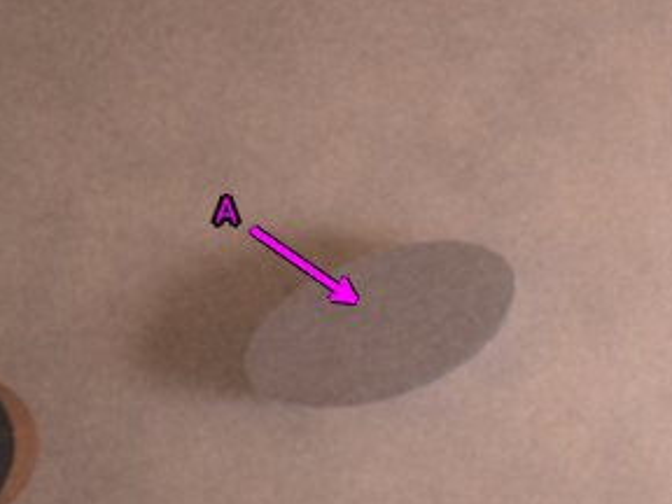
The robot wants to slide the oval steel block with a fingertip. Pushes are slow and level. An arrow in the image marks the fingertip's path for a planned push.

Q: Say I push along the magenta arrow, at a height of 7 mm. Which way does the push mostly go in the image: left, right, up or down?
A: right

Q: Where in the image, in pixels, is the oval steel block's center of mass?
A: (385, 326)

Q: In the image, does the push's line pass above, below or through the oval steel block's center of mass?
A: Through it

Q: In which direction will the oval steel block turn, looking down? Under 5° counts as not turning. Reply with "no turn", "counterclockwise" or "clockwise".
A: no turn
